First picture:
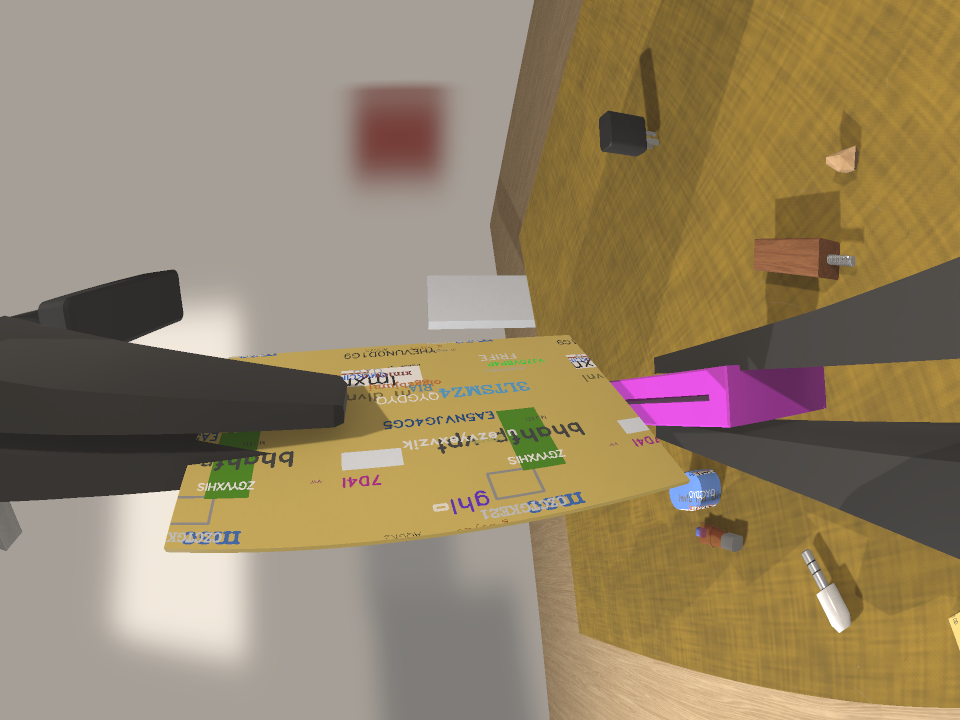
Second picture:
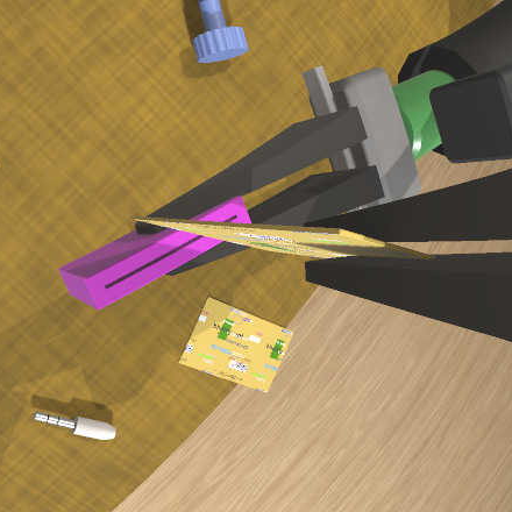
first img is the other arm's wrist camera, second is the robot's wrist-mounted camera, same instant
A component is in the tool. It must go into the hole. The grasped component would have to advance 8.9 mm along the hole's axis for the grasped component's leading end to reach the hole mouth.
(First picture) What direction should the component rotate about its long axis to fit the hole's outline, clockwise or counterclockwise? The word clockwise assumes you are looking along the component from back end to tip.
counterclockwise
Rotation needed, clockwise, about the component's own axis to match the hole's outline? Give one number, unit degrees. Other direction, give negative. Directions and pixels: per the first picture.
-37
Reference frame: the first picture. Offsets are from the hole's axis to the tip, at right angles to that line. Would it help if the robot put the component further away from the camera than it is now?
Yes
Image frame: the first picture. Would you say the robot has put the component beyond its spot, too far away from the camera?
No
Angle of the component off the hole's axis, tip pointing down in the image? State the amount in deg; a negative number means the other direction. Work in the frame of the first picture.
-2
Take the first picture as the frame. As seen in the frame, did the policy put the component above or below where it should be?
Above
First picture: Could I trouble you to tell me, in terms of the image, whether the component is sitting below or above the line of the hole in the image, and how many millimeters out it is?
Above, 1.7 mm
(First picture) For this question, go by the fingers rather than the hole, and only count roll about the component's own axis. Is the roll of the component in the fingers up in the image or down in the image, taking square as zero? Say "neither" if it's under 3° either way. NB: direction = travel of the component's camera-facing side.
down
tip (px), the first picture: (619, 395)
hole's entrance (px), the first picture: (632, 401)
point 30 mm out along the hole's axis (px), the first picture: (517, 410)
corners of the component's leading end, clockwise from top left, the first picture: (571, 337), (686, 474), (685, 478), (571, 340)
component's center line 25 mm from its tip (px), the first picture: (512, 407)
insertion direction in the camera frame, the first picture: [0.97, -0.03, 0.25]
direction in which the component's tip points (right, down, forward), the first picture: [0.96, -0.07, 0.26]
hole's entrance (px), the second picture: (175, 250)
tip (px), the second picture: (206, 235)
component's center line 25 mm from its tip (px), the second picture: (250, 240)
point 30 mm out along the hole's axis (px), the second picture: (221, 255)
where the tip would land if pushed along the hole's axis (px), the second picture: (193, 234)
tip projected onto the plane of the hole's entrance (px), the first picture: (652, 392)
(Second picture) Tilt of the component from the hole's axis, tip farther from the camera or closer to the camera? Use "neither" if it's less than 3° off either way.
neither
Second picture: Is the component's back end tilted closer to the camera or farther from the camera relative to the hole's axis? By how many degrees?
1° farther
